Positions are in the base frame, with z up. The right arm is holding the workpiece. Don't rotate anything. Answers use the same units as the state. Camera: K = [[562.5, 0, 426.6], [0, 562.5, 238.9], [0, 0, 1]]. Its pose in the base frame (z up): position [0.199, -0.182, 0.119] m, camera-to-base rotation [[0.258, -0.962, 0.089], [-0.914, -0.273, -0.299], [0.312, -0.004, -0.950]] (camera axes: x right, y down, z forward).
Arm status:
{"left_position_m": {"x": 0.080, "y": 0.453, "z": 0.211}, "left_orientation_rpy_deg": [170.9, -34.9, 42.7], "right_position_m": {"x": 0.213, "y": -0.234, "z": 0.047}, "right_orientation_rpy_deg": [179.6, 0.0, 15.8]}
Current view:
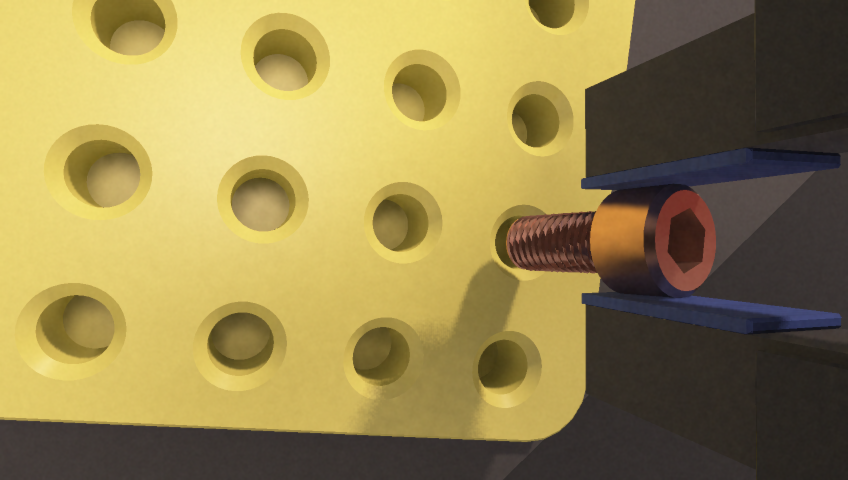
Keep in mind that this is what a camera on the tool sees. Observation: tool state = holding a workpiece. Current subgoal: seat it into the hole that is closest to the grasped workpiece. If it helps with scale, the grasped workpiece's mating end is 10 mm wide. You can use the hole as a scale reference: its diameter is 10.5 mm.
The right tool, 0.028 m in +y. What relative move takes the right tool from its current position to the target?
{"x": 0.000, "y": 0.028, "z": 0.000}
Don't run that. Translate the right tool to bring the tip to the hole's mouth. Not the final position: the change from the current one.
{"x": 0.001, "y": -0.002, "z": -0.005}
